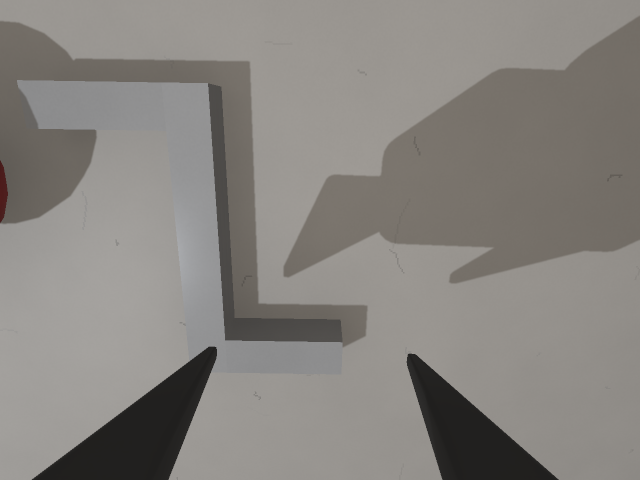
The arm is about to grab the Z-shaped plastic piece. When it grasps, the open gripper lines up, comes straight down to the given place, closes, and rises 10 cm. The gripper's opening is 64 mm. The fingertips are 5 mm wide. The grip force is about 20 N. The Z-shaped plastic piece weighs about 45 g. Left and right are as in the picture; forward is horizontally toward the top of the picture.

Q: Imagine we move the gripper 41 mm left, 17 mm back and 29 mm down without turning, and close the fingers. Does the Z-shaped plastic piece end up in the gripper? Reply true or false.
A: false

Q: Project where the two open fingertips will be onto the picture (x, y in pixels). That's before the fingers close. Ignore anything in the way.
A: [140, 346] and [293, 351]

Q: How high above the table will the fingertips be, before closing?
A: 6 mm

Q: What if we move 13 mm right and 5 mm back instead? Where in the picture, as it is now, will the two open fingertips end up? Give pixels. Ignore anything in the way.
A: [255, 364] and [443, 371]

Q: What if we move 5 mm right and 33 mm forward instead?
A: [223, 260] and [429, 268]
